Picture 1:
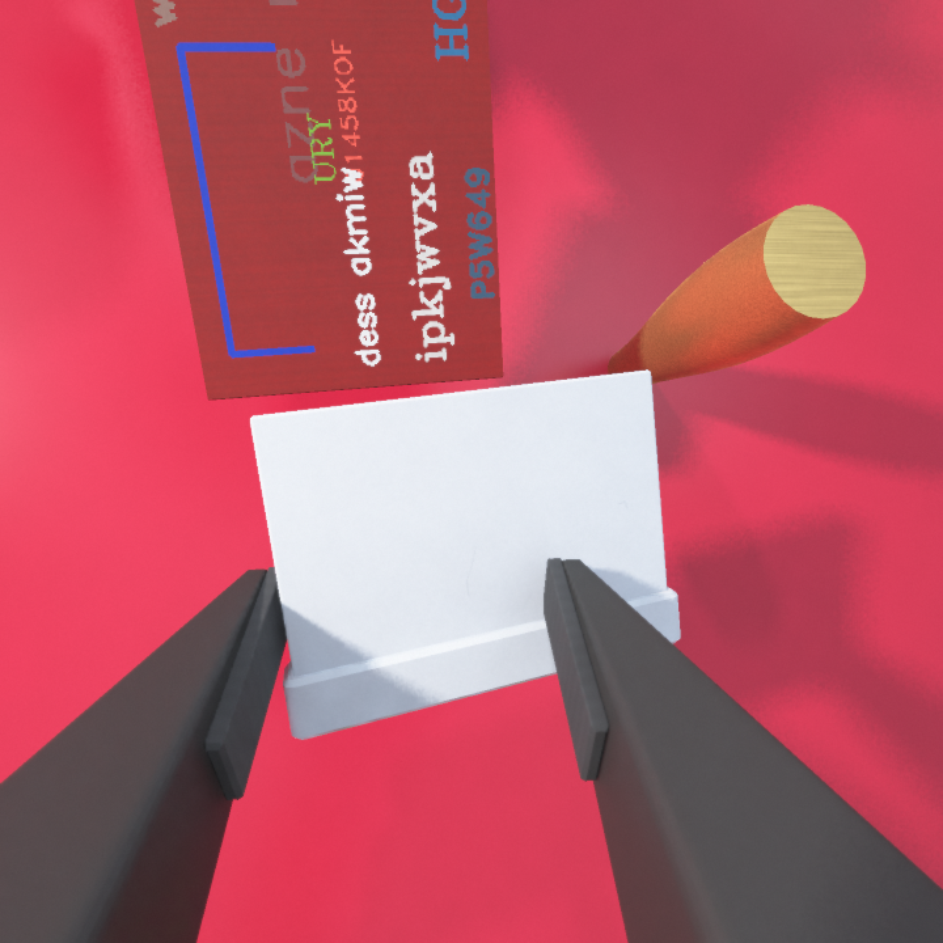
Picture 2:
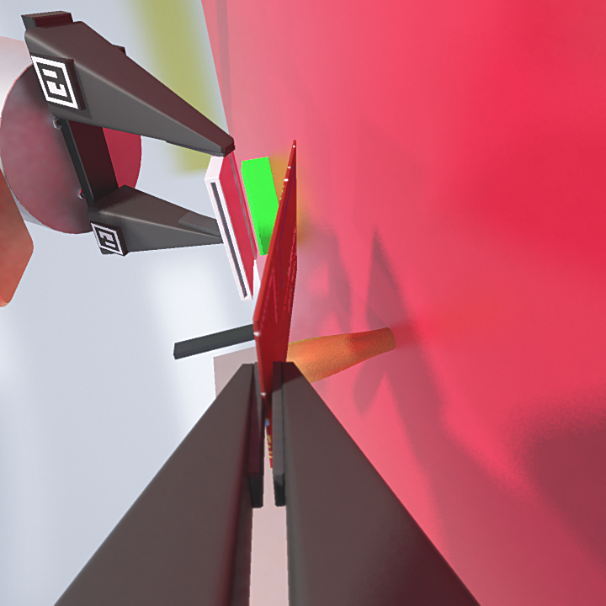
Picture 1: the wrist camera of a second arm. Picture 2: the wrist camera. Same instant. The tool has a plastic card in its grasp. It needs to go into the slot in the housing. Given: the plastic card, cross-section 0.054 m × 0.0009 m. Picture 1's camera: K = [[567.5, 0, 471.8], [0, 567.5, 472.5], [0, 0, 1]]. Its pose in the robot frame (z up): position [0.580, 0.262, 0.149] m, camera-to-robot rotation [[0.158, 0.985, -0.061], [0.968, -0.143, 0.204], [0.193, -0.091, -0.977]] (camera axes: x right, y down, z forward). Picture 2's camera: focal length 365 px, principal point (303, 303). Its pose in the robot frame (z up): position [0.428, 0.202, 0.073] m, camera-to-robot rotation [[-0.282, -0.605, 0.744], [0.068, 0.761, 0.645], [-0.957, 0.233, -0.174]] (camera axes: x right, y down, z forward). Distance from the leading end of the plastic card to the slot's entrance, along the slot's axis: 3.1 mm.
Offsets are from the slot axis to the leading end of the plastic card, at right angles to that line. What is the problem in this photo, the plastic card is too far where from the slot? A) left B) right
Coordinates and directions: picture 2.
B

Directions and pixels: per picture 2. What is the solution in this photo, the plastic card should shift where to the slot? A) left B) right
A

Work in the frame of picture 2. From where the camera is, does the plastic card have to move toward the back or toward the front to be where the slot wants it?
back

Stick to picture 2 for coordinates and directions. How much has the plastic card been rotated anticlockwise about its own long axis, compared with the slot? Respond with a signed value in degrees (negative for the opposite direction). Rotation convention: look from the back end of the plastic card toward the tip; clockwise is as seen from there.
-7

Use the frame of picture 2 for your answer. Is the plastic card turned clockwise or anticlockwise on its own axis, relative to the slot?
Clockwise

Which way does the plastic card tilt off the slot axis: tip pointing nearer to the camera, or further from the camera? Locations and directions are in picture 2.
Nearer

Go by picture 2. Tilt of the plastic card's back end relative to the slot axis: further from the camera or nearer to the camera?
Further
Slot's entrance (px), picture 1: (464, 391)
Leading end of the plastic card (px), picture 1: (361, 388)
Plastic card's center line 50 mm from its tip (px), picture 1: (326, 80)
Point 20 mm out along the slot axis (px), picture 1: (447, 248)
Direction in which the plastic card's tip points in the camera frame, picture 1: [0.06, 0.96, 0.27]
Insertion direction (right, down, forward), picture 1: [0.12, 0.98, 0.13]
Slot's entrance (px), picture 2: (231, 247)
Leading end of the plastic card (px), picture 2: (295, 213)
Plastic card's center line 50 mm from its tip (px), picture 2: (282, 298)
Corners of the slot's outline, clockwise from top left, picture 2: (211, 185), (215, 184), (247, 296), (244, 296)
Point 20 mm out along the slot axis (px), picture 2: (228, 275)
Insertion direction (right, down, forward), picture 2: [-0.09, -0.64, 0.76]
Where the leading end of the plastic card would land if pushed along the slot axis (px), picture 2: (294, 209)
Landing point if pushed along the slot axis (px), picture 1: (363, 404)
